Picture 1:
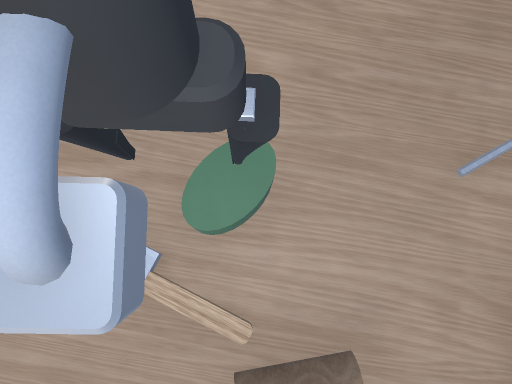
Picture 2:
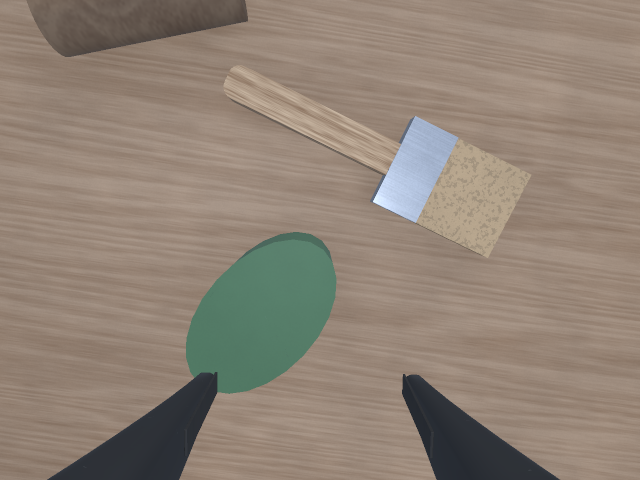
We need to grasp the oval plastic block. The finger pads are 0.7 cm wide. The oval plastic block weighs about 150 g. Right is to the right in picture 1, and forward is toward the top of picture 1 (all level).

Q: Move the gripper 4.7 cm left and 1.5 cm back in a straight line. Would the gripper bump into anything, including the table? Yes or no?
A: No
